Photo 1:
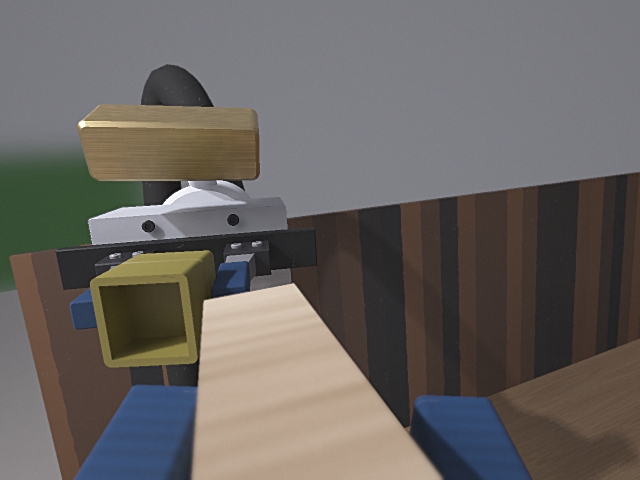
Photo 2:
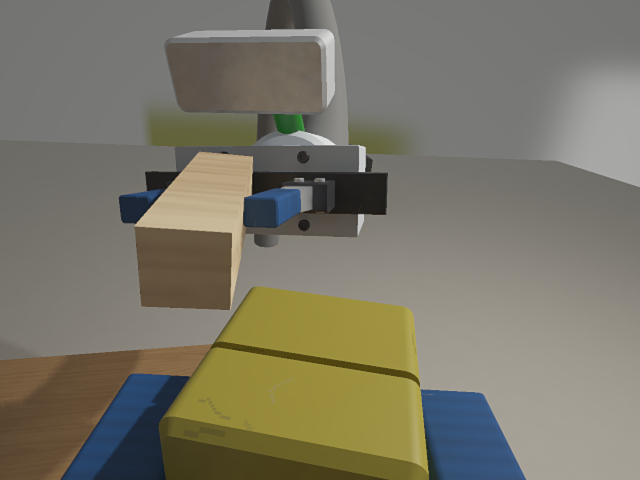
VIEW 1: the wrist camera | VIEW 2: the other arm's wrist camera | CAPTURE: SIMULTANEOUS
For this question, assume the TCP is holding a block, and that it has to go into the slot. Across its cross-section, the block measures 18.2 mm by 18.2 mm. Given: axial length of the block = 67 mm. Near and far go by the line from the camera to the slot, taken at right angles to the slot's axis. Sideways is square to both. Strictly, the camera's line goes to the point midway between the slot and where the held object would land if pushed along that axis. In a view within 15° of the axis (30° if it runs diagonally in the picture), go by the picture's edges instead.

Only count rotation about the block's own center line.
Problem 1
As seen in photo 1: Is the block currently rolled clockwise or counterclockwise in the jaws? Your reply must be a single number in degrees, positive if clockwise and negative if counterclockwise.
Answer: -9
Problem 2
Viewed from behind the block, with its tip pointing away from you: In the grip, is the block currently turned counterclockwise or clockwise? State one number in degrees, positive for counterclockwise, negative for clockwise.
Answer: 9
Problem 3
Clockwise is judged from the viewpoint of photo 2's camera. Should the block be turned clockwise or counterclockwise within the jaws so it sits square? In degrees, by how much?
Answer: Counterclockwise, 9°
